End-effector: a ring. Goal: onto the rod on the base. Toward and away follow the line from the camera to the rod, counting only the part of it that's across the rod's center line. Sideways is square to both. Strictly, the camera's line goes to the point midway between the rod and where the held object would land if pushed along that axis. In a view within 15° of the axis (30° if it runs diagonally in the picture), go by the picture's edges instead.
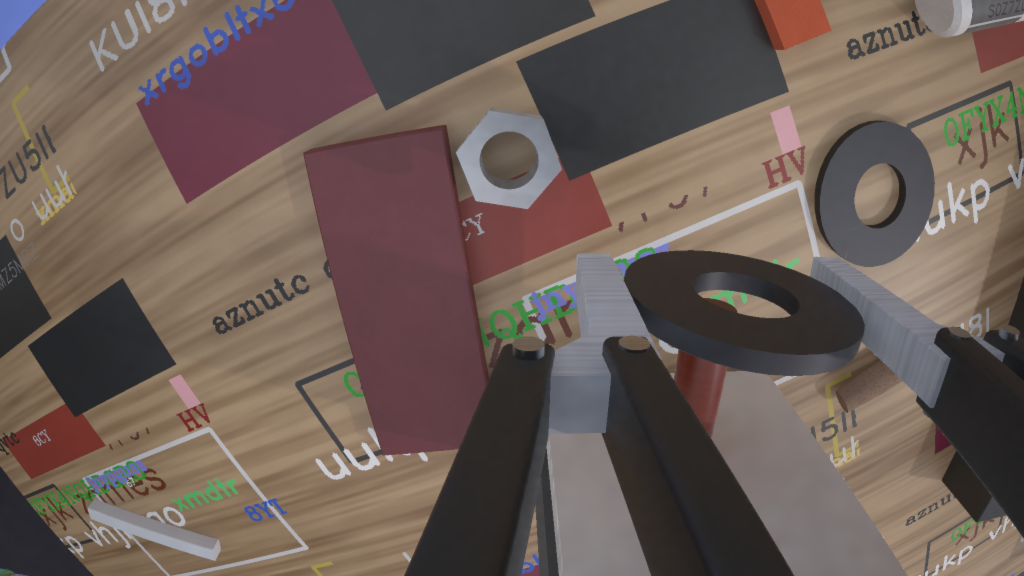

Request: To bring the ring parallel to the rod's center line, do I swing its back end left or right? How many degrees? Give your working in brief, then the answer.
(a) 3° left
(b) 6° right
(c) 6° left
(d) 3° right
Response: Leading end at [742, 312]
10 mm back along its center line: [752, 267]
If it were straight, that would be at [749, 267]
The difference has a component of 2.6 px right
At about 4.82 px/mm, that's 2.6 / 4.82 = 0.5 mm
Its back end leans asin(0.5 / 10) = 3° that way, so its leading end points left
Answer: a
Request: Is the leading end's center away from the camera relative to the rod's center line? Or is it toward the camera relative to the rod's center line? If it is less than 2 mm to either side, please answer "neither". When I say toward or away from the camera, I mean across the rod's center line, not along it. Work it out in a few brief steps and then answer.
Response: Leading end at [742, 312], rod at [711, 308]
Gap along the axis ≈ 8.4 mm
Pushed straight on, it lands at [735, 348]
Its miss has a component of 35.1 px toward the camera
Scale that way ≈ 1.77 px/mm
Offset = 35.1 / 1.77 = 19.8 mm
Answer: Toward
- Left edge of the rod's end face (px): [685, 303]
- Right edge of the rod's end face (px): [737, 312]
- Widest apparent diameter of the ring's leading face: 242 px
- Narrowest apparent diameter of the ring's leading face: 96 px
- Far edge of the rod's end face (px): [713, 298]
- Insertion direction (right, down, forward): [-0.01, 0.93, 0.37]
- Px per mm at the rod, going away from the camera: 1.6
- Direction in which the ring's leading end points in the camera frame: [-0.06, 0.92, 0.39]
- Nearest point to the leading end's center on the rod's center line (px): [715, 276]
